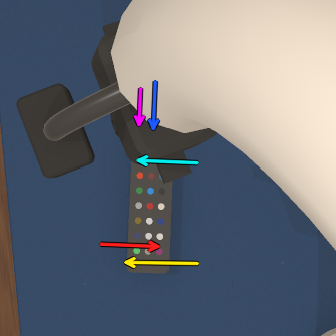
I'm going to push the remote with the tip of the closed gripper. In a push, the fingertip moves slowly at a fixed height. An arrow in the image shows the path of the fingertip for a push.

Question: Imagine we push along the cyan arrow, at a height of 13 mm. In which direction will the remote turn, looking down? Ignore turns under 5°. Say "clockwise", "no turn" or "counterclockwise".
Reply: counterclockwise
